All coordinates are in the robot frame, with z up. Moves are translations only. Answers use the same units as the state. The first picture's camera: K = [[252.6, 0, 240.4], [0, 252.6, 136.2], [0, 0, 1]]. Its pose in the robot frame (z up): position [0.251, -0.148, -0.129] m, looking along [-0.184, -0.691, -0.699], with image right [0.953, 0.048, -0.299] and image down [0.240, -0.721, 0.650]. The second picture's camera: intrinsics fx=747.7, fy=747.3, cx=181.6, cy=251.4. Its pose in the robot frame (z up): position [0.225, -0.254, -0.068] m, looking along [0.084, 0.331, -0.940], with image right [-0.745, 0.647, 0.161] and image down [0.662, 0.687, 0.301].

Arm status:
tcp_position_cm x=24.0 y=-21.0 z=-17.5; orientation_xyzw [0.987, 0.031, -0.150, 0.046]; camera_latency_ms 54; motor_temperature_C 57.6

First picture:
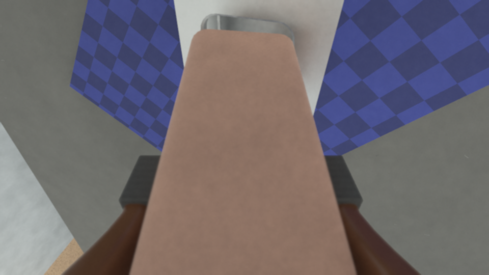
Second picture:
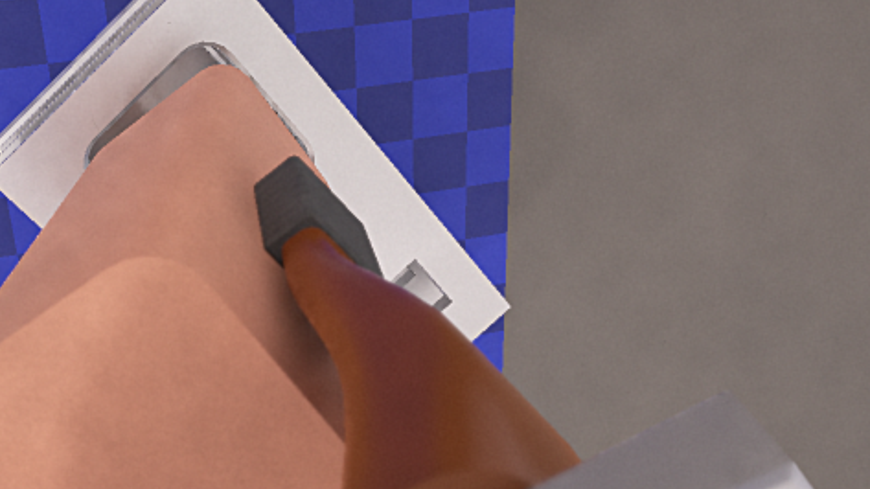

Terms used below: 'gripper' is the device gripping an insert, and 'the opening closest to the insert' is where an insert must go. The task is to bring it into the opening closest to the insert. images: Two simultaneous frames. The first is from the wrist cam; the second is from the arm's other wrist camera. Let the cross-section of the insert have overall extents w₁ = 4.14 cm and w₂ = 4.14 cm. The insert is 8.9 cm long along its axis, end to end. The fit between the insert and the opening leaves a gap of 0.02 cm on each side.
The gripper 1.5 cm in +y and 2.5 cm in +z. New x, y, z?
x=24.0 y=-19.5 z=-15.0
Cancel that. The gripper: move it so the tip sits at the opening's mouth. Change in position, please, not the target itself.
x=-0.2 y=-0.1 z=-1.4
